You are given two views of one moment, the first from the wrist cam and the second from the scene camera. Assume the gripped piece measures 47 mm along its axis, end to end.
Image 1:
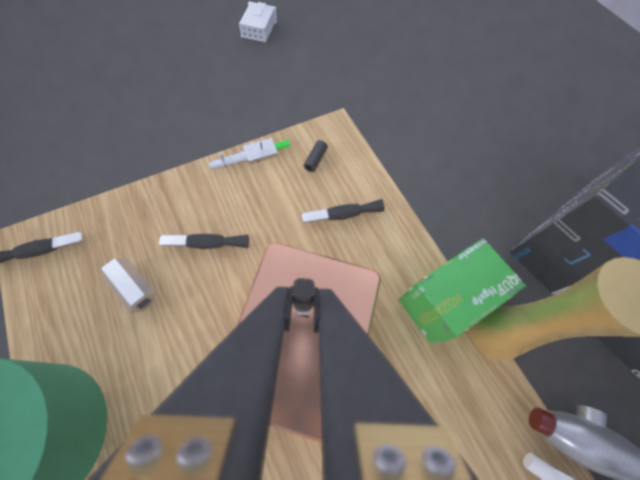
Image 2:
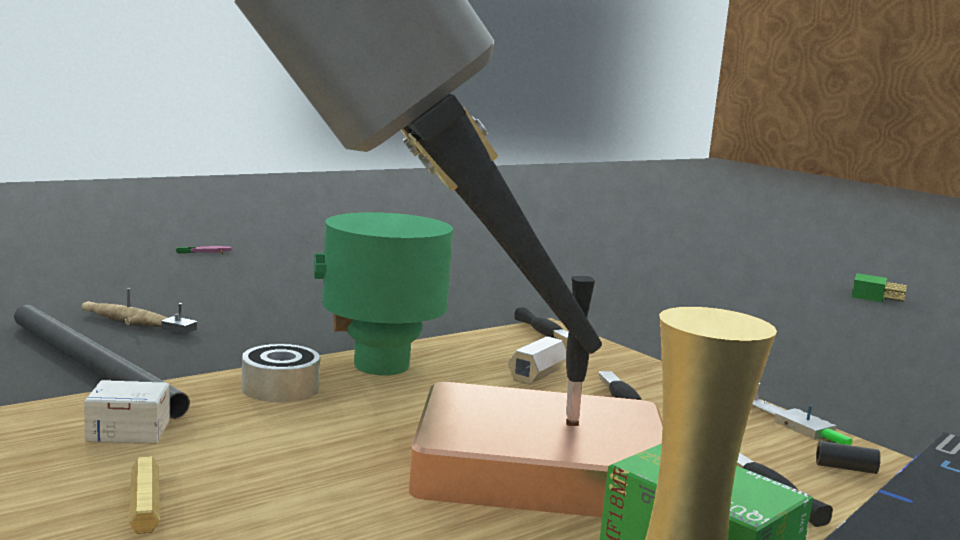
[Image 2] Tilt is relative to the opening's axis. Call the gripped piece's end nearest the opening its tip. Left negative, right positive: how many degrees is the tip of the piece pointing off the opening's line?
2°
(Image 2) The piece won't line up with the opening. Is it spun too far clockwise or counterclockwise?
It's spun 14° too far counterclockwise.
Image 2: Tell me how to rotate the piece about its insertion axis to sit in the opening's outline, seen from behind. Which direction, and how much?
Clockwise, 14 degrees
